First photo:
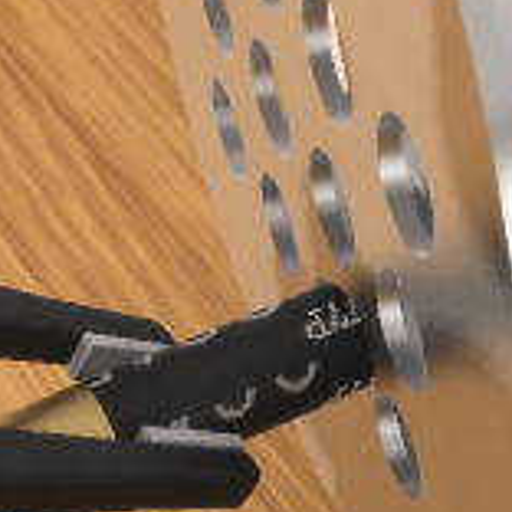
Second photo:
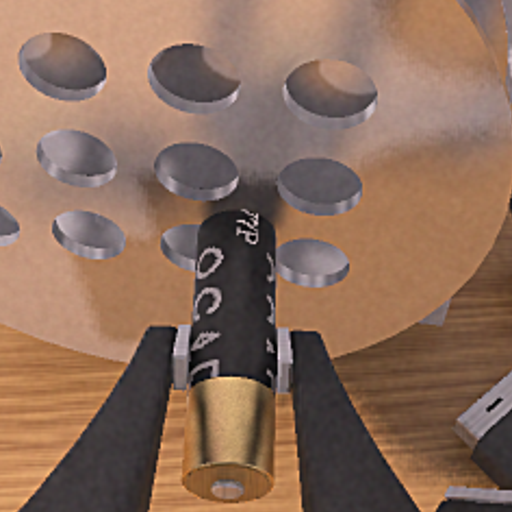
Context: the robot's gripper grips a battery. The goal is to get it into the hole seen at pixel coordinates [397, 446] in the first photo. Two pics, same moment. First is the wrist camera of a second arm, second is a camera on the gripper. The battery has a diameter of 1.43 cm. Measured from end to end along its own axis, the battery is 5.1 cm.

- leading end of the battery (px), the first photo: [349, 335]
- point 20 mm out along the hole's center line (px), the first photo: [254, 494]
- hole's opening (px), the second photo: [310, 263]
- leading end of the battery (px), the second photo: [236, 234]
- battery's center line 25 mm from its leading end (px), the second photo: [232, 349]
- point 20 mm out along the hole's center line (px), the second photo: [298, 353]
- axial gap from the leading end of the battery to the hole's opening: 0.9 mm
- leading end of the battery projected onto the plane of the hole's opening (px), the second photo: [237, 230]
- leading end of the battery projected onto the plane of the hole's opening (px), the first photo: [356, 332]
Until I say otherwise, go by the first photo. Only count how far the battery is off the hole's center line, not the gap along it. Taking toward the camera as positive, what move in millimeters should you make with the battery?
3.0 mm
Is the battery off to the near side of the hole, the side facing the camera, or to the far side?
far
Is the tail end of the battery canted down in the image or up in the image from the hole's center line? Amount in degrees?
4.6 degrees down
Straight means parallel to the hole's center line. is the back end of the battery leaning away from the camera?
no
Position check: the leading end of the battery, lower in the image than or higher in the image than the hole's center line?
higher
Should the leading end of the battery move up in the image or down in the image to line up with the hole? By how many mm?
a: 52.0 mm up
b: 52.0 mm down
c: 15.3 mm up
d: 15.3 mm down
d
